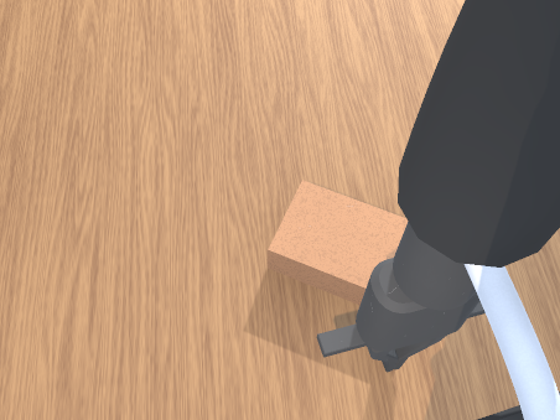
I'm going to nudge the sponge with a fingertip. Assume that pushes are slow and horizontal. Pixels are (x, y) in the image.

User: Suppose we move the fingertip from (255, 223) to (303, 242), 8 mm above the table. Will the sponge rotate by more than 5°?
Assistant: No.
